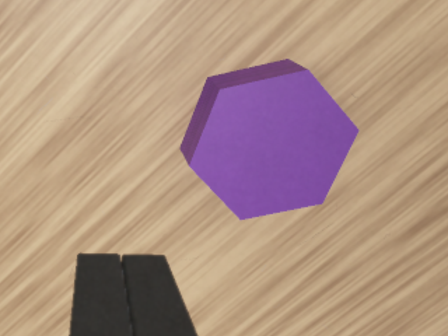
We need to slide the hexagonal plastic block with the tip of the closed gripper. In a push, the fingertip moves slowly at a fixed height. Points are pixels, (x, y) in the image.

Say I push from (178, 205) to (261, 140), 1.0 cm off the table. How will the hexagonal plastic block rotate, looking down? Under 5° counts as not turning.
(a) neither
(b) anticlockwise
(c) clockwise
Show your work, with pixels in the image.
In the image, it goes mostly right.
The center of mass is at (264, 139).
The push's line passes through the center of mass.
Pushing right, through the center of mass, slides it with almost no turn.
Answer: a
